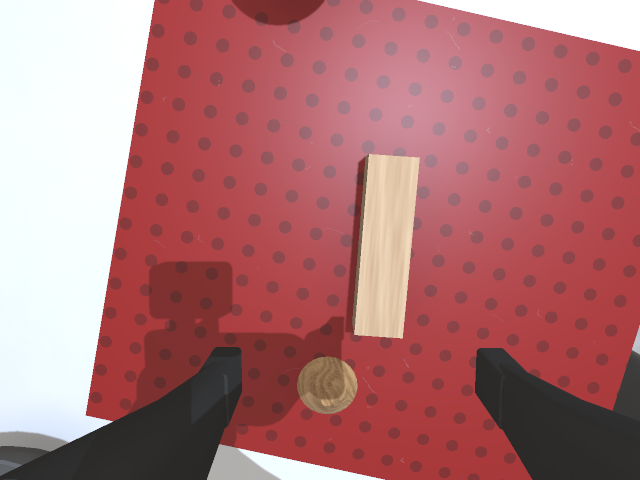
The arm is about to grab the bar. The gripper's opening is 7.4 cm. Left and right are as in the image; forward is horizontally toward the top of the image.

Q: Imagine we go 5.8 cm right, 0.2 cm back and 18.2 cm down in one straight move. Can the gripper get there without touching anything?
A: Yes
